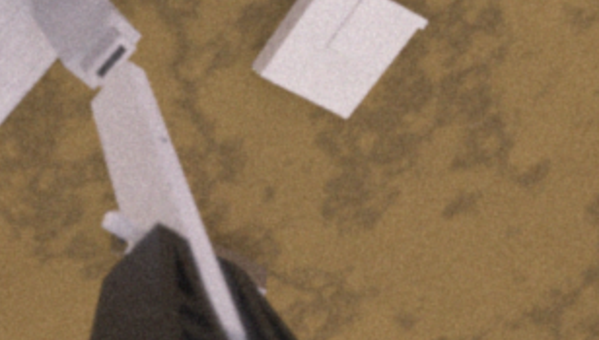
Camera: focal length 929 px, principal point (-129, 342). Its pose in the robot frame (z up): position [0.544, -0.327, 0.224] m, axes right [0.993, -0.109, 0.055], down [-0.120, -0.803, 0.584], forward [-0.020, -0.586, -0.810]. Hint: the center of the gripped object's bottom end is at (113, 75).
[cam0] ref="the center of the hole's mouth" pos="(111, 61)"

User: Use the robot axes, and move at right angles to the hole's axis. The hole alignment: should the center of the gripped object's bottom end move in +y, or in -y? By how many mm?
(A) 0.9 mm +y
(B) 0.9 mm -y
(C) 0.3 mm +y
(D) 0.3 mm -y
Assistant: A
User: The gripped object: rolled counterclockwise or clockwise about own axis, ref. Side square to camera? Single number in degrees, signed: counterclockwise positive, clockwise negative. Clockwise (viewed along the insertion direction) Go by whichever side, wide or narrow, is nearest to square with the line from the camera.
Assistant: 35
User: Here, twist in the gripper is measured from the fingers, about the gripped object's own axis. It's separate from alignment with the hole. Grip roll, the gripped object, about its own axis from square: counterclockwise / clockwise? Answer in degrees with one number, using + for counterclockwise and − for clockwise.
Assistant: 0
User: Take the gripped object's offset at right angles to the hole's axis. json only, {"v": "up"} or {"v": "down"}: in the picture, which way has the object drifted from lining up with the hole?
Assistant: {"v": "down"}
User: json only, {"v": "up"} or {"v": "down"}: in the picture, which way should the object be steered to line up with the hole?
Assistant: {"v": "up"}
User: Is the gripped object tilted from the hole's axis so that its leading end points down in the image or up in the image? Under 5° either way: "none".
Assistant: up
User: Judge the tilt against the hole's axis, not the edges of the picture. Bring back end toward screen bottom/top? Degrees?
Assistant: Toward screen top, 6°
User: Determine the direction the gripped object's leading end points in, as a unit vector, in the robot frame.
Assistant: [0.11, 0.10, -0.99]
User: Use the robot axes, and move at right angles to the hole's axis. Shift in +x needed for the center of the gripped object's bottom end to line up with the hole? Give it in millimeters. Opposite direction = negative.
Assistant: 0.9
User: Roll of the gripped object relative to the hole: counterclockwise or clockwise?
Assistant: counterclockwise
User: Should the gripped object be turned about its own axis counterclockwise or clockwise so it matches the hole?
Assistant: clockwise
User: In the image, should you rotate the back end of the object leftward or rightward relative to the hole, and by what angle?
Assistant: Rightward, 6°
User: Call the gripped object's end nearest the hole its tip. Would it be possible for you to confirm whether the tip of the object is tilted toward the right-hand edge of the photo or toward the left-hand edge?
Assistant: It is tilted toward the right-hand edge.
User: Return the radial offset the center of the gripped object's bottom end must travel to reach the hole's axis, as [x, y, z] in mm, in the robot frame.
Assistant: [0.9, 0.9, 0.0]
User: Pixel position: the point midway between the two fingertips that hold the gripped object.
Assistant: (173, 274)
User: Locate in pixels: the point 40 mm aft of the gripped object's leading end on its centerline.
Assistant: (149, 189)
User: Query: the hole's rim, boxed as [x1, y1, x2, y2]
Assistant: [94, 44, 127, 78]
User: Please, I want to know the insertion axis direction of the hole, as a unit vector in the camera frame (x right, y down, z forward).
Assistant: [-0.05, -0.58, 0.81]
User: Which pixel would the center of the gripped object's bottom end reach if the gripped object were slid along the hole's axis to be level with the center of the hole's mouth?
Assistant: (106, 66)
